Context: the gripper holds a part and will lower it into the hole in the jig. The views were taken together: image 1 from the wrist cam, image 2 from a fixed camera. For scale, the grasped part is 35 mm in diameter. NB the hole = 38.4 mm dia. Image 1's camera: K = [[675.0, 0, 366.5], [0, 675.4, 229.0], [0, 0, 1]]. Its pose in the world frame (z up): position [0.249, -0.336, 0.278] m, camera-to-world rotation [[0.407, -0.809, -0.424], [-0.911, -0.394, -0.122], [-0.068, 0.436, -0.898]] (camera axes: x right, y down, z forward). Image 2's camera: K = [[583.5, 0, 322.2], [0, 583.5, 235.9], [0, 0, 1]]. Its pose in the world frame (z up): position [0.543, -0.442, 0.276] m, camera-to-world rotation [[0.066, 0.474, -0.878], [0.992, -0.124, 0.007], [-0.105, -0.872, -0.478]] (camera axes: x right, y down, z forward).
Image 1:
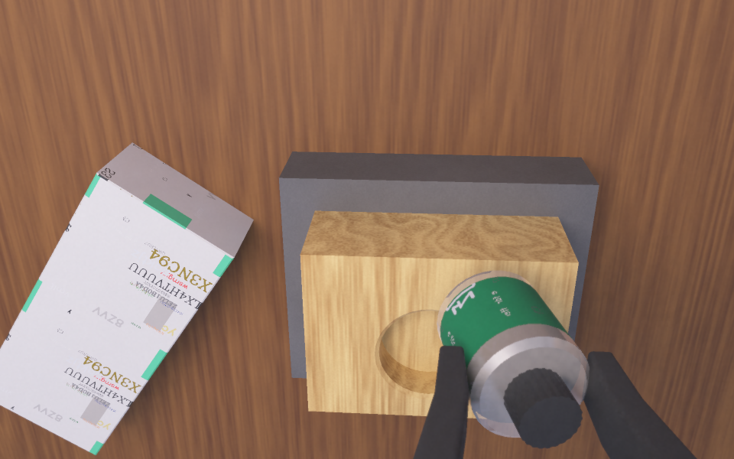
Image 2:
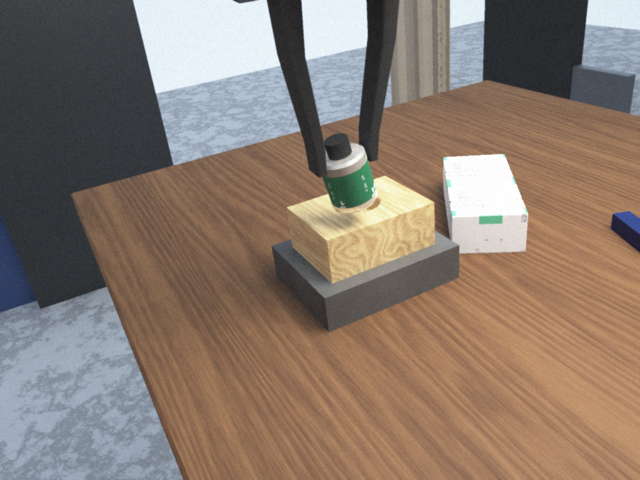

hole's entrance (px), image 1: (429, 356)
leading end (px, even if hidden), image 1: (486, 313)
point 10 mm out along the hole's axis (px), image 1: (429, 372)
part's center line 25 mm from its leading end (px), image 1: (513, 358)
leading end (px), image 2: (355, 201)
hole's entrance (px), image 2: (356, 201)
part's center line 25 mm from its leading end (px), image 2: (346, 173)
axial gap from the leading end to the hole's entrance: 17.5 mm
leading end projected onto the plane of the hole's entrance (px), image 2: (357, 221)
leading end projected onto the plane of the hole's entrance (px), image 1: (482, 286)
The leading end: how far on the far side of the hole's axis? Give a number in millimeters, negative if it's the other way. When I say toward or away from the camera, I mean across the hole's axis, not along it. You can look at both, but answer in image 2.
-35.5
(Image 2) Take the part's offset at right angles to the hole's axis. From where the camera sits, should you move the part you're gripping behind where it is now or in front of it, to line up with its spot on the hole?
Behind
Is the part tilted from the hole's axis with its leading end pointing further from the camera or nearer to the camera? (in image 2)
further
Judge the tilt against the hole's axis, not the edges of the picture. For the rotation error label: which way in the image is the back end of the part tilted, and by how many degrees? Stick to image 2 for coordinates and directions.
Left, 11°
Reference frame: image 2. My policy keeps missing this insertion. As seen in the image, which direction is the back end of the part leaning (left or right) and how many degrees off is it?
Left, 11 degrees
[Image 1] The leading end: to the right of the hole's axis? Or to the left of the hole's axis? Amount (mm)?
21.3 mm right
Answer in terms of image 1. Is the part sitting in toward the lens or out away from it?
in
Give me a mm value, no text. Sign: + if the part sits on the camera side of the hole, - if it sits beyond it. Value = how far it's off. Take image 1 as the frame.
28.5
